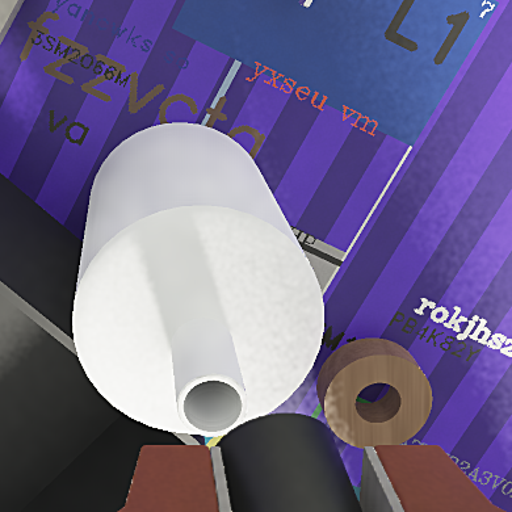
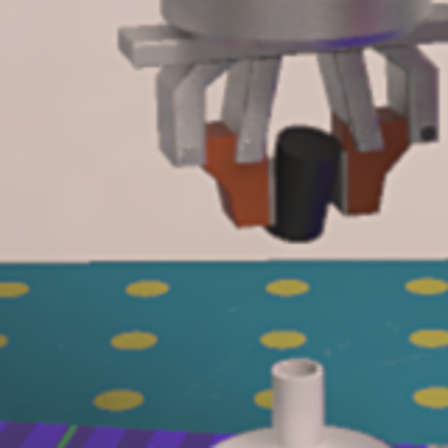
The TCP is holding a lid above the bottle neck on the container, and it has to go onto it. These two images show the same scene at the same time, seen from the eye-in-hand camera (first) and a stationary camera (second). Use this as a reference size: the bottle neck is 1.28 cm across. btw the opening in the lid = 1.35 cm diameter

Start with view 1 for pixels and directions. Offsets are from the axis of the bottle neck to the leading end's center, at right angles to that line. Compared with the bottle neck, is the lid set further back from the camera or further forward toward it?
Further forward

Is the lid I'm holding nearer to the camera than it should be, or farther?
It's nearer than it should be.

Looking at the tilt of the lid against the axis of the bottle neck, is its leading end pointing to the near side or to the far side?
Near side

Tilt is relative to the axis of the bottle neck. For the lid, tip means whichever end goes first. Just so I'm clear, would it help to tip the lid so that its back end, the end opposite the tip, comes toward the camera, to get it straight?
Yes

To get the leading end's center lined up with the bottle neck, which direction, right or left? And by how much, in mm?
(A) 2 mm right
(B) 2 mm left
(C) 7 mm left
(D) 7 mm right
C
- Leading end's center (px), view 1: (270,453)
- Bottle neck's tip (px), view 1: (212,406)
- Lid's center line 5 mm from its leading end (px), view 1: (281,489)
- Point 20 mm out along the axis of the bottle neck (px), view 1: (226,487)
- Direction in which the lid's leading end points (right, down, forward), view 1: [-0.11, -0.51, 0.85]
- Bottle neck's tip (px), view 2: (297,368)
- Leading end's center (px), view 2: (291,225)
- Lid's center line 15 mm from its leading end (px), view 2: (302,176)
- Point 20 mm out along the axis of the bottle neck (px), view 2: (296,294)
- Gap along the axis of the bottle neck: 33 mm
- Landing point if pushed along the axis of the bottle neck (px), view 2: (294,344)
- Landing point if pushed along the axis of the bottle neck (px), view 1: (236,324)
